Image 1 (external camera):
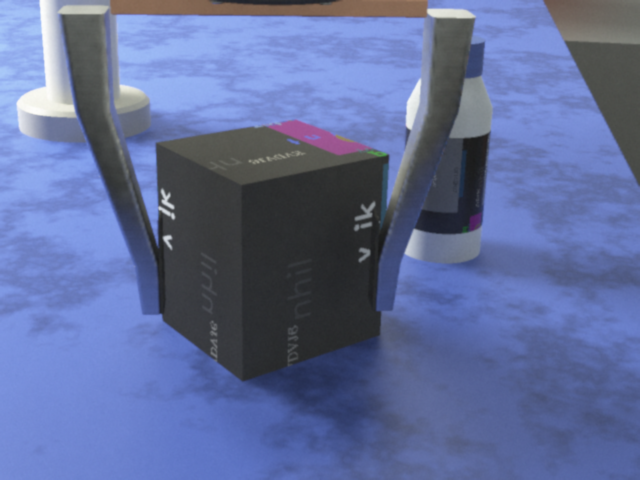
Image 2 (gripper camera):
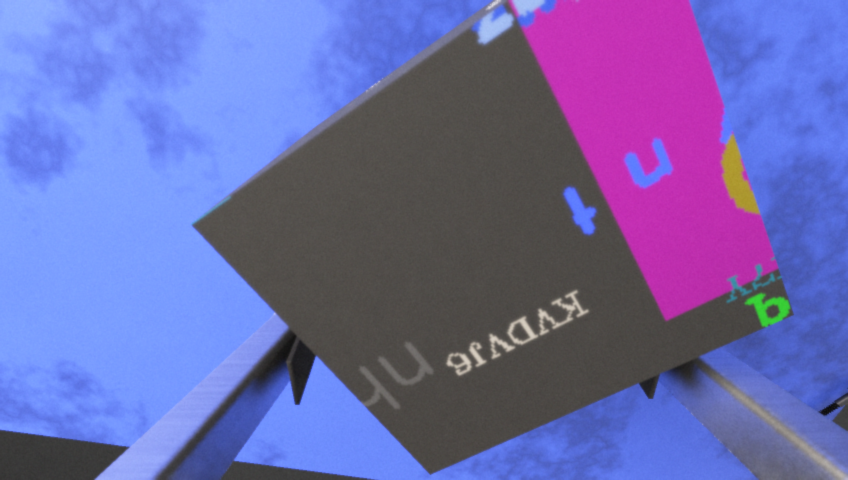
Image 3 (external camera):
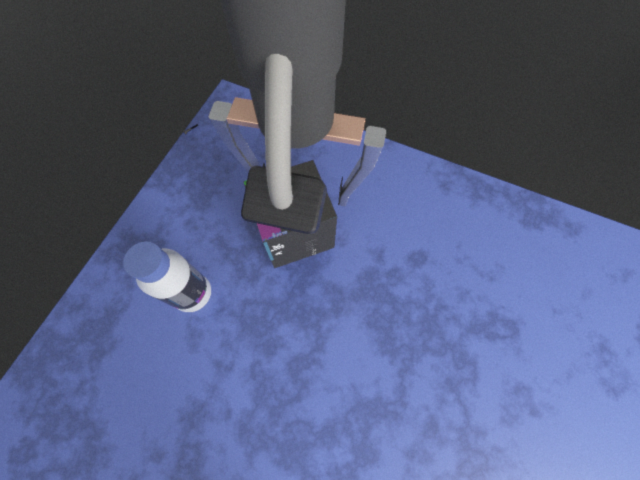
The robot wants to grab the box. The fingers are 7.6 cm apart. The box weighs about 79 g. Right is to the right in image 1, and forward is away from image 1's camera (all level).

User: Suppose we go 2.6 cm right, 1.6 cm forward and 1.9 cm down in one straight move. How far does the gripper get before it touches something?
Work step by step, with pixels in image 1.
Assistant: Path of the gripper's tip: [268, 305] to [335, 334]
Height above the table: 2.7 cm to 0.7 cm
After 1.9 cm, a finger hits the box at [203, 230].
Answer: About 1.9 cm
